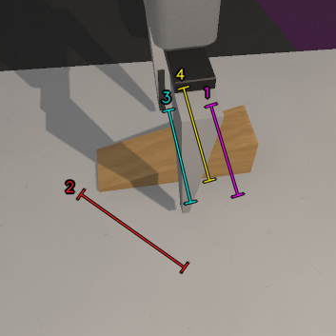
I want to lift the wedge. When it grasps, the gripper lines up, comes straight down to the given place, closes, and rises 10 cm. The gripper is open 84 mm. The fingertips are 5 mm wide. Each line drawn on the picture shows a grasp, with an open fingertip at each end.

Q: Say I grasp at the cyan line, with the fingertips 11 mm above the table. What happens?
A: It's held firmly, and lifts cleanly.
